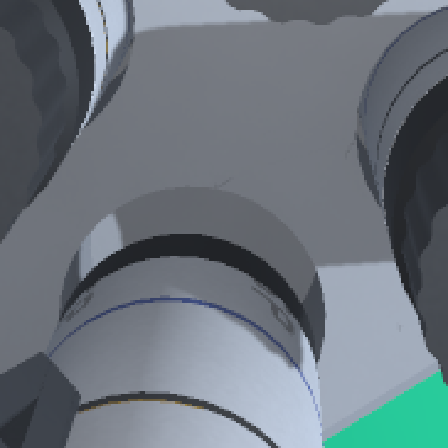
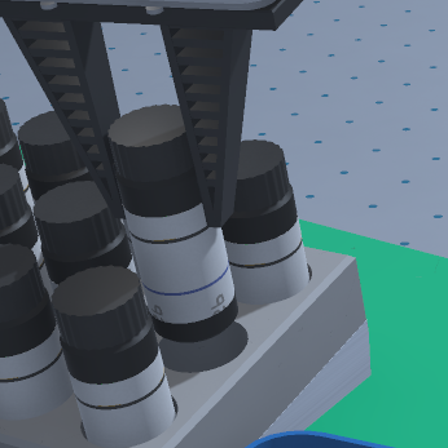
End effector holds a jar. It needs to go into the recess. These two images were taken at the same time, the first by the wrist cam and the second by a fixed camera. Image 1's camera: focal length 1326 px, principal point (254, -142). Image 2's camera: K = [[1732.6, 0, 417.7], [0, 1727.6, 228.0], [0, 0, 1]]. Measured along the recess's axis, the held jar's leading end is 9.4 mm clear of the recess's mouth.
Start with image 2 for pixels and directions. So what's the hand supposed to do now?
It's lined up and straight, so push it straight in.
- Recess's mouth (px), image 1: (192, 317)
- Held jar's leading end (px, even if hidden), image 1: (185, 355)
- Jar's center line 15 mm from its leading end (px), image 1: (174, 423)
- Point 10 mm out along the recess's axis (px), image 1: (185, 355)
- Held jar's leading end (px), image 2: (196, 321)
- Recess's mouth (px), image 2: (202, 344)
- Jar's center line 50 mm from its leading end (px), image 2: (165, 187)
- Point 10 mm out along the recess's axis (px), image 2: (196, 319)
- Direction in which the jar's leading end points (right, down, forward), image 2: [0.12, 0.84, 0.52]
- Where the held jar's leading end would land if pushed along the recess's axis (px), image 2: (202, 345)
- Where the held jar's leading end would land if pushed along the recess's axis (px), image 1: (191, 320)

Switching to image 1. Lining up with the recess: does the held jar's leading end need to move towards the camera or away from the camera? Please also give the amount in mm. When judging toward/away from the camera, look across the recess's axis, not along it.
Towards, 0.2 mm

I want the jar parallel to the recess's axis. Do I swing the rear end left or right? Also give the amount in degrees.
0°
